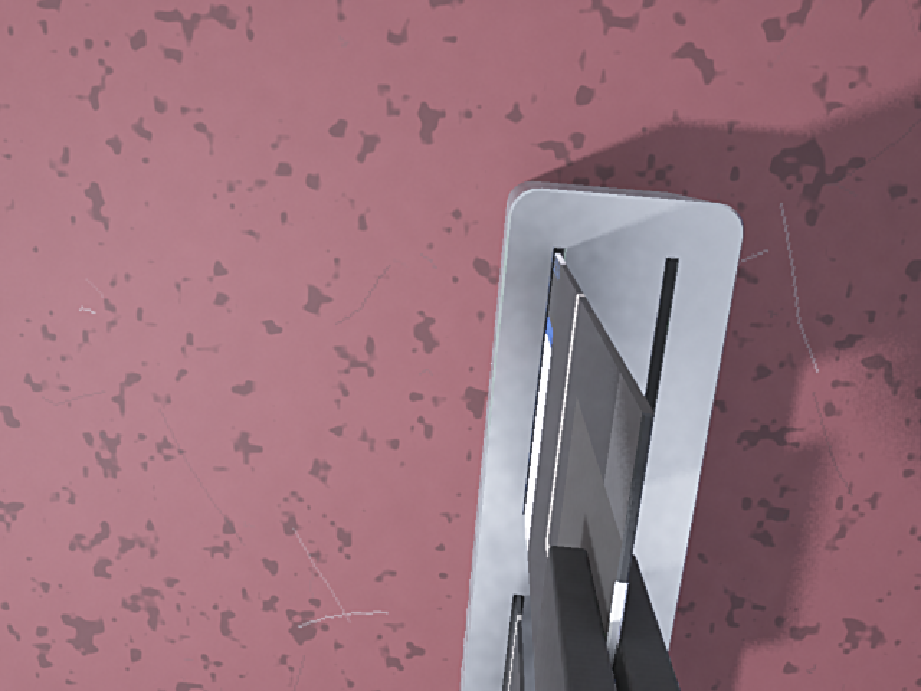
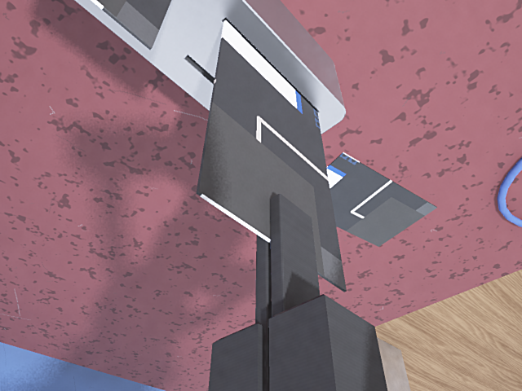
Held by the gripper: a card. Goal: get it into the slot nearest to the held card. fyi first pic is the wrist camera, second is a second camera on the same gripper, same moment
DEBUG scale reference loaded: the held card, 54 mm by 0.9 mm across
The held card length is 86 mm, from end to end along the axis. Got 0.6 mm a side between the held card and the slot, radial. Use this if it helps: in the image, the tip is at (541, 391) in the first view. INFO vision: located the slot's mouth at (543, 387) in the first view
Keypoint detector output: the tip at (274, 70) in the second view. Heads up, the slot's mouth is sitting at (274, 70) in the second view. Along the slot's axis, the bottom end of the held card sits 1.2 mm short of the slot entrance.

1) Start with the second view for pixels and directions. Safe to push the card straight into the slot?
Yes. It's lined up and straight, so push it straight in.
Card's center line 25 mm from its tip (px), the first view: (549, 439)
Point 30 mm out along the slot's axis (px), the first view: (553, 447)
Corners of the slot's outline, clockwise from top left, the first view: (553, 249), (564, 250), (533, 513), (523, 512)
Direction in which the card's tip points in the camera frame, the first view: [0.06, -0.24, 0.97]
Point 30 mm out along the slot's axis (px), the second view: (276, 114)
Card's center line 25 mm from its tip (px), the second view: (276, 107)
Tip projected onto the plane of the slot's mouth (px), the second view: (274, 69)
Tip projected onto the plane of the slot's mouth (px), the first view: (541, 389)
